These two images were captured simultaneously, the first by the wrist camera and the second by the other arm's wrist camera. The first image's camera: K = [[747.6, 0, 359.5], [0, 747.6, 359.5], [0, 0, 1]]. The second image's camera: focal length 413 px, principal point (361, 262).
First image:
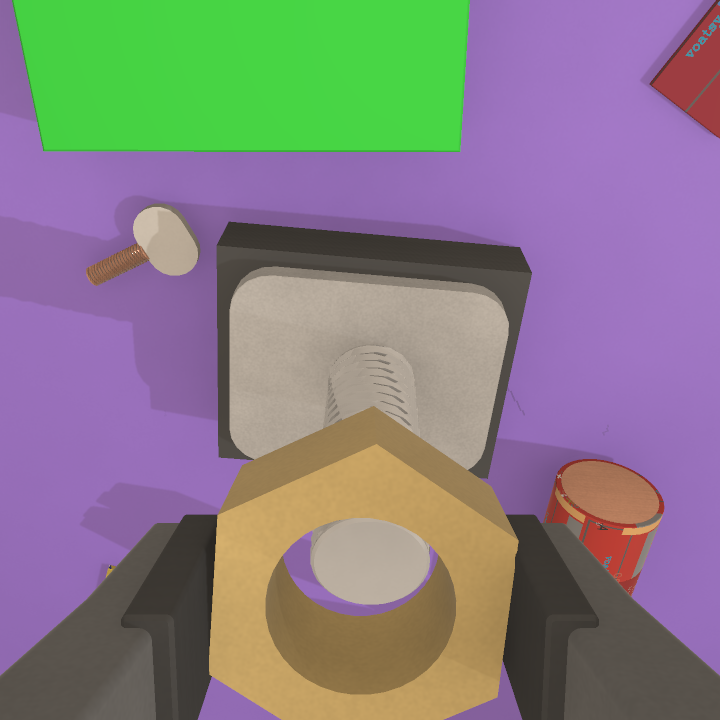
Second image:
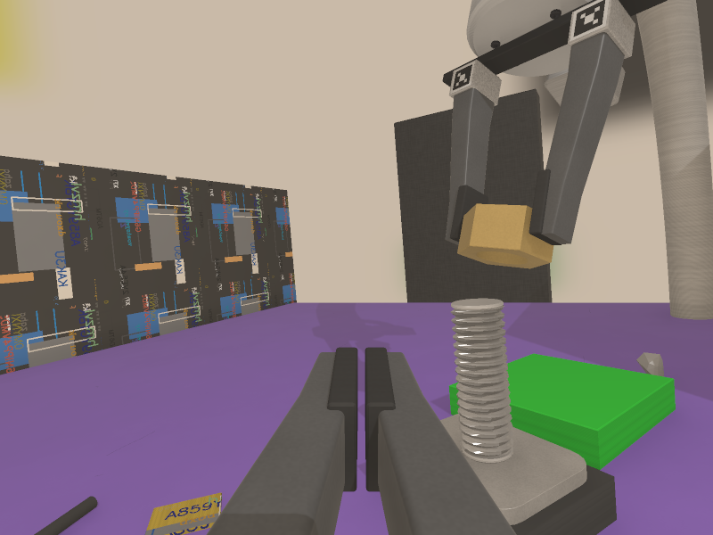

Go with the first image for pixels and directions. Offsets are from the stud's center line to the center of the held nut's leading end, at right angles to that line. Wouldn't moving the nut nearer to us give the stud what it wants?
No

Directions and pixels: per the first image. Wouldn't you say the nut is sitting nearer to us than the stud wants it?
Yes

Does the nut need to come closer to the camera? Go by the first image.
No.

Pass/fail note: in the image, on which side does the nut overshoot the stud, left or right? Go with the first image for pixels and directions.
Left

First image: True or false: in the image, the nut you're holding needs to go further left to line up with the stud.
False

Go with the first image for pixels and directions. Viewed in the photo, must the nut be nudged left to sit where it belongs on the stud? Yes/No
No

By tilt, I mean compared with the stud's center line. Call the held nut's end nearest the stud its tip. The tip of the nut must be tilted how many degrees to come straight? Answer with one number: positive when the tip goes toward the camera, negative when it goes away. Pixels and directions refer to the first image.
+19°
